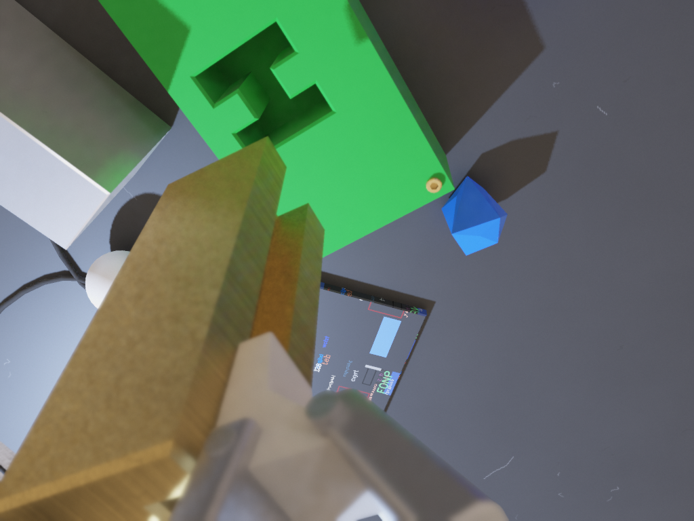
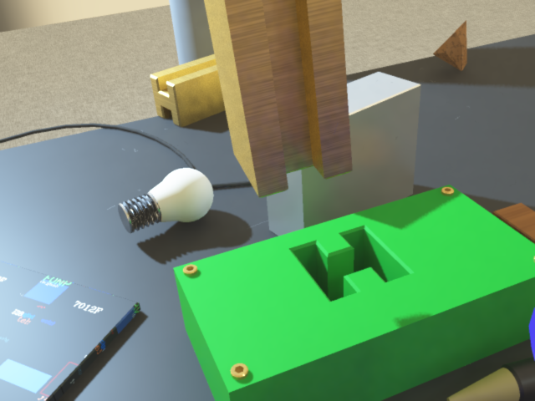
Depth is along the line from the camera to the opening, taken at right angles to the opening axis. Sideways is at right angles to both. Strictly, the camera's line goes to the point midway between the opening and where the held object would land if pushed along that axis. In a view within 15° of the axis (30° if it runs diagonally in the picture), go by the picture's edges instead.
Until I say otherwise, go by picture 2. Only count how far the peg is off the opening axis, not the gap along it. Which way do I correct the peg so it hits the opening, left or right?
right
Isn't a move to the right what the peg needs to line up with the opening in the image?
Yes
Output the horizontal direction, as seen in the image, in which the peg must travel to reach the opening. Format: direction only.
right
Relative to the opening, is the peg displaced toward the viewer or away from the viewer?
Away from the viewer
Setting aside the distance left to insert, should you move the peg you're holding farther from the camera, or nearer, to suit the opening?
Nearer
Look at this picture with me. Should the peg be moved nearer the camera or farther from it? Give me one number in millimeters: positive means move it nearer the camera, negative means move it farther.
+1 mm
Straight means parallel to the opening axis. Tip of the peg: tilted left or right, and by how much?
Right by 4°
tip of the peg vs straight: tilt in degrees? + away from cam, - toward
+2°
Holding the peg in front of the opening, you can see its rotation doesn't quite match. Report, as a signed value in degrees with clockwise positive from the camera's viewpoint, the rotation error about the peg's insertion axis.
+5 degrees
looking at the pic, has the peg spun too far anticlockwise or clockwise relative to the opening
clockwise
